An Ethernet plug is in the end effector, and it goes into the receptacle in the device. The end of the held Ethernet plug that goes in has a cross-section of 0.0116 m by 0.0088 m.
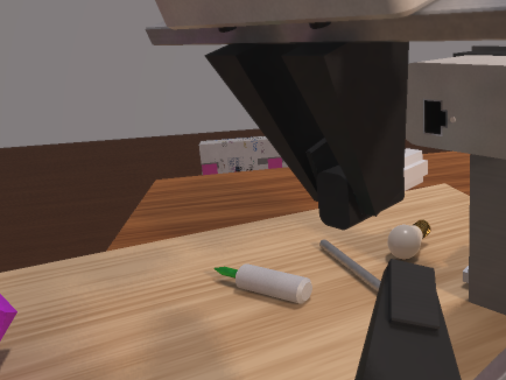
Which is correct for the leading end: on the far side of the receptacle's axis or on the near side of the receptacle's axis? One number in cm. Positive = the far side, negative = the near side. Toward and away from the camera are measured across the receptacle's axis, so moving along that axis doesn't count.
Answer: +0.8
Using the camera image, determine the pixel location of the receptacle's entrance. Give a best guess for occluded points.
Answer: (432, 117)
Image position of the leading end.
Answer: (415, 164)
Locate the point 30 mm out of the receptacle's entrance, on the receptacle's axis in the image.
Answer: (381, 133)
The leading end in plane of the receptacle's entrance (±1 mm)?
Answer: no
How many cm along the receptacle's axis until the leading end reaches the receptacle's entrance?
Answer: 0.9 cm
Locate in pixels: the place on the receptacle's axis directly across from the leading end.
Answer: (419, 121)
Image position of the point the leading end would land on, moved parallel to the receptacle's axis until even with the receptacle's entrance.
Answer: (428, 159)
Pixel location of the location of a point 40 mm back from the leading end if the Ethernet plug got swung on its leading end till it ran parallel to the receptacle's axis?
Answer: (338, 198)
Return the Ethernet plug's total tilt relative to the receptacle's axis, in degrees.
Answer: 0°
